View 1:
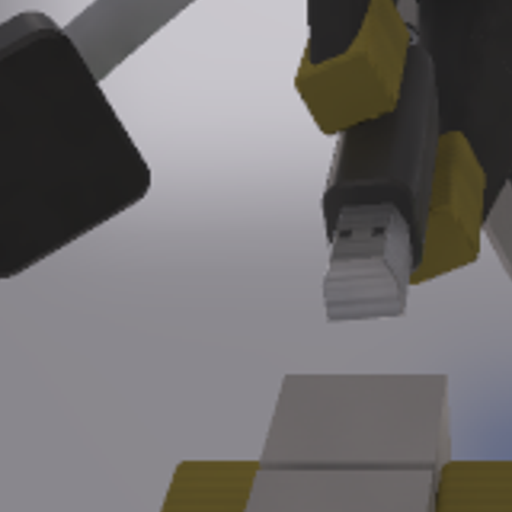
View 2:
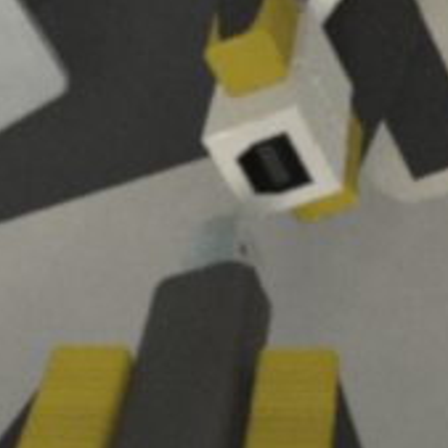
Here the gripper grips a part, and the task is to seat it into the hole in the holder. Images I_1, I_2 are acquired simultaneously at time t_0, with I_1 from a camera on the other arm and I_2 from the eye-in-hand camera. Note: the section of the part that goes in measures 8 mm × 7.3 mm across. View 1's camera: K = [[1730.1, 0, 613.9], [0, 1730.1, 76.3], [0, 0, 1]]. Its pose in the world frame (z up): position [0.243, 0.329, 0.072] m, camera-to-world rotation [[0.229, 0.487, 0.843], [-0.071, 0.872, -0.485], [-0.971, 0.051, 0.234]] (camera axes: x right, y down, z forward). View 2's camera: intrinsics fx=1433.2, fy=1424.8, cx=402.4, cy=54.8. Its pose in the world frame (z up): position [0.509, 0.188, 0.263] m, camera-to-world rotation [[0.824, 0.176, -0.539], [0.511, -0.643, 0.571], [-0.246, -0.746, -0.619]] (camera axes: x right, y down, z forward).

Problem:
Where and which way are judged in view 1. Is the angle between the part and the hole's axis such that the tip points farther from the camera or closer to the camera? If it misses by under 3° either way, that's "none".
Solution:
none
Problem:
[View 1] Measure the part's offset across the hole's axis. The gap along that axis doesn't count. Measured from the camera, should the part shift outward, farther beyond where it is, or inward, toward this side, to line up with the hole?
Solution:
Outward
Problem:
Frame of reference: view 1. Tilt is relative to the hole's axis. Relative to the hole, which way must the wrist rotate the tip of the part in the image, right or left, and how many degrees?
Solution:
Left, 2 degrees
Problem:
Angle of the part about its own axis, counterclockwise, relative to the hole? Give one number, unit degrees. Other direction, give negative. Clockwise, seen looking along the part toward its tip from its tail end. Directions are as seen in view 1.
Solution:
-4
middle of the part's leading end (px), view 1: (361, 291)
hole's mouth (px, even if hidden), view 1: (371, 434)
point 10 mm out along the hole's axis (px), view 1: (384, 371)
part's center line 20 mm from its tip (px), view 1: (378, 197)
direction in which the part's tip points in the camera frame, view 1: [0.03, 0.42, -0.91]
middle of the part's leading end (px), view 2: (225, 242)
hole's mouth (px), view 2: (272, 166)
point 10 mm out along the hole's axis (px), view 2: (265, 208)
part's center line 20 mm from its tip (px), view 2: (204, 343)
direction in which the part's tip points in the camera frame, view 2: [0.01, -0.45, 0.89]
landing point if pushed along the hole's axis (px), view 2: (244, 153)
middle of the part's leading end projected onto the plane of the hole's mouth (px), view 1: (332, 411)
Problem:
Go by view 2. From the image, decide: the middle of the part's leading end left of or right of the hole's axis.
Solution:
left
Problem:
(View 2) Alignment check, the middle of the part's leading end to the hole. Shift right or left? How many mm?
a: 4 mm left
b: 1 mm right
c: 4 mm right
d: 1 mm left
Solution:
c
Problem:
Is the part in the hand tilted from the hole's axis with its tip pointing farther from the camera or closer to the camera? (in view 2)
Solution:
farther
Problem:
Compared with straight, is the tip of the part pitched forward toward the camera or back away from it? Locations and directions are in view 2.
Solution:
The tip is pitched back away from the camera.
